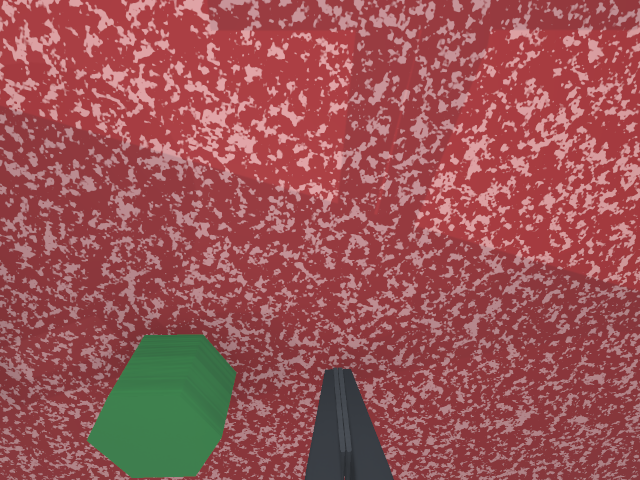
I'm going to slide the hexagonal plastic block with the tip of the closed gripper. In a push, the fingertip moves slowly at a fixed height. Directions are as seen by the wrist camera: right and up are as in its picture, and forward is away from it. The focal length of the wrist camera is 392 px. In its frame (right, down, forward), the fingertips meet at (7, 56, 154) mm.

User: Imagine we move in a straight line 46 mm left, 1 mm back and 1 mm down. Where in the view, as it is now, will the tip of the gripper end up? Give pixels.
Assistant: (220, 384)

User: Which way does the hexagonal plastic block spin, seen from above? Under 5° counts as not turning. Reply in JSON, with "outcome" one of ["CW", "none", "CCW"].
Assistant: {"outcome": "none"}

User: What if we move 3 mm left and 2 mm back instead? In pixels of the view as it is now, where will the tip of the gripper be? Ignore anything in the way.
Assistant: (331, 383)
